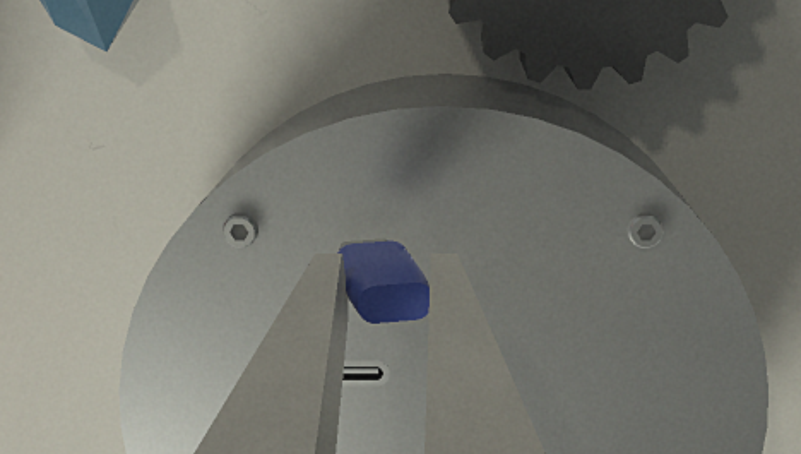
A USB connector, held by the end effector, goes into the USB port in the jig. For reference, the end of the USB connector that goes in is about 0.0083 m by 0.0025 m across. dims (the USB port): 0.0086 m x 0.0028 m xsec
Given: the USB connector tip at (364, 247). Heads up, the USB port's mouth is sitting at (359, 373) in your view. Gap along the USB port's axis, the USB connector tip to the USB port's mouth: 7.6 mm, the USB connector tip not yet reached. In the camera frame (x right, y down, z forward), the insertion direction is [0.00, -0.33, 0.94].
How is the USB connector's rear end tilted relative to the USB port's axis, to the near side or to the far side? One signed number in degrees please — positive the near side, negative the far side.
6
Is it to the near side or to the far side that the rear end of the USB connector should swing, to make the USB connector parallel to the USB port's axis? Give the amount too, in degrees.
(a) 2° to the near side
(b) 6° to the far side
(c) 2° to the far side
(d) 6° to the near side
b
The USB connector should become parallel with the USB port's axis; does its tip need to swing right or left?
right
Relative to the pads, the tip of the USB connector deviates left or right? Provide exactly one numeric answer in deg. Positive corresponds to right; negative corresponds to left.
-14
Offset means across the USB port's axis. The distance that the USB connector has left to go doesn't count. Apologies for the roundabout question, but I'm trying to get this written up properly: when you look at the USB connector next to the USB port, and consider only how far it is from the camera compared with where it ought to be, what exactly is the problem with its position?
It's too close to the camera
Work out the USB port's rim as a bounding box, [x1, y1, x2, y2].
[335, 366, 382, 380]
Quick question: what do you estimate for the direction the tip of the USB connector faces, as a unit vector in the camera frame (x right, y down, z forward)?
[-0.24, -0.28, 0.93]
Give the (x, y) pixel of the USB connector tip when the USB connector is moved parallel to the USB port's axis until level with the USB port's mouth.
(368, 232)
